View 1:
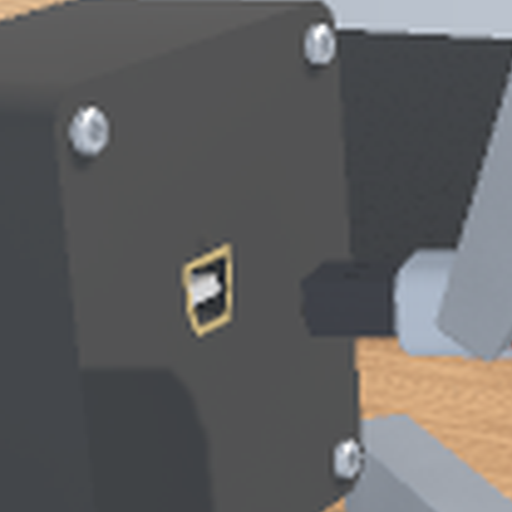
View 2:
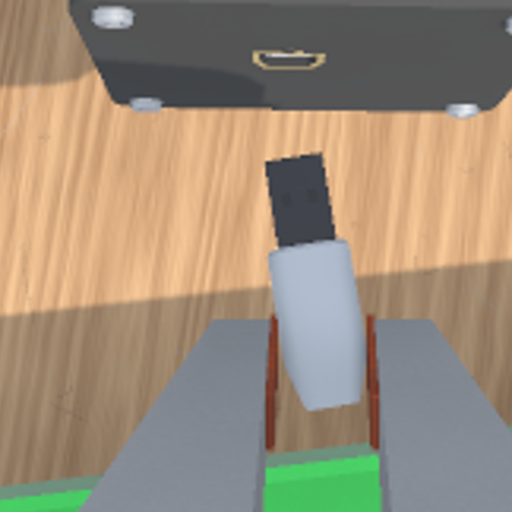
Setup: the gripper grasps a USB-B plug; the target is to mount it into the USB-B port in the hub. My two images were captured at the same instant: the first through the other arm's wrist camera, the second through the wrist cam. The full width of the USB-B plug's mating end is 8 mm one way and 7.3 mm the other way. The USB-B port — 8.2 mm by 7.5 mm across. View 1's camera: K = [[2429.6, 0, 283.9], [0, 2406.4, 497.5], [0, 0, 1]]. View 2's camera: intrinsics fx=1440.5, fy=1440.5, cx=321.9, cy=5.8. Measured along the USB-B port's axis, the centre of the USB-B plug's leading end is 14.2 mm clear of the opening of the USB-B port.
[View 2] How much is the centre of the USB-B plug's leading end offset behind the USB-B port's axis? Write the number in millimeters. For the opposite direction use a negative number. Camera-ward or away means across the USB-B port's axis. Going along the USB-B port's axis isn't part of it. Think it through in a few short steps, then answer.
View 2: tip at [293, 160], USB-B port at [288, 60]
View 1: tip at [313, 299], USB-B port at [209, 292]
Let g be the gap along the axis, d the offset away from view 2's camera, and s the offset to the right in view 2
s ≈ 0.9 mm
In view 2 it looks 13.8 mm out along the axis: 0.98 g + 0.22 d = 13.8
In view 1 it looks -0.4 mm across the axis (down is positive): 0.94 d - 0.34 s = -0.4
Solving: g = 14.1 mm, d = -0.1 mm
So: -0.1
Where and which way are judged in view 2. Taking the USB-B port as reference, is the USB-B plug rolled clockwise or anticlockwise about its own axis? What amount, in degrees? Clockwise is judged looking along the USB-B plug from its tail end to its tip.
anticlockwise, 3°
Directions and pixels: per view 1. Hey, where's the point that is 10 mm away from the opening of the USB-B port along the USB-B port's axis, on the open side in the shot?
[279, 298]
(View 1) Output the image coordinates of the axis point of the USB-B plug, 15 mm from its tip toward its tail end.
[434, 303]
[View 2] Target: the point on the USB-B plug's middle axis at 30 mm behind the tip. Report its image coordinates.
[329, 382]
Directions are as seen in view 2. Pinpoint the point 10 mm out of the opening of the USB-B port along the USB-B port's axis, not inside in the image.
[287, 130]
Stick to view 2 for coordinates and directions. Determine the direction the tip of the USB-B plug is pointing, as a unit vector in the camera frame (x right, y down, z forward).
[-0.16, -0.96, 0.25]
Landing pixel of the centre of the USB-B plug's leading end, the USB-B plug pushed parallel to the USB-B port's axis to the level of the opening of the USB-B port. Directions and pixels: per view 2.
[294, 60]
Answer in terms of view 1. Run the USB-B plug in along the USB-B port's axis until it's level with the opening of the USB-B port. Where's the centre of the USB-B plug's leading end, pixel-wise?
[213, 289]
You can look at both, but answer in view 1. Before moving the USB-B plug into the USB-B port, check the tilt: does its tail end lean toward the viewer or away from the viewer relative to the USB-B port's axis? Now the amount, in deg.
away, 9°
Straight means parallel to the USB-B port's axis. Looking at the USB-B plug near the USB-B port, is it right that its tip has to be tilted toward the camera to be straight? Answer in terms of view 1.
No
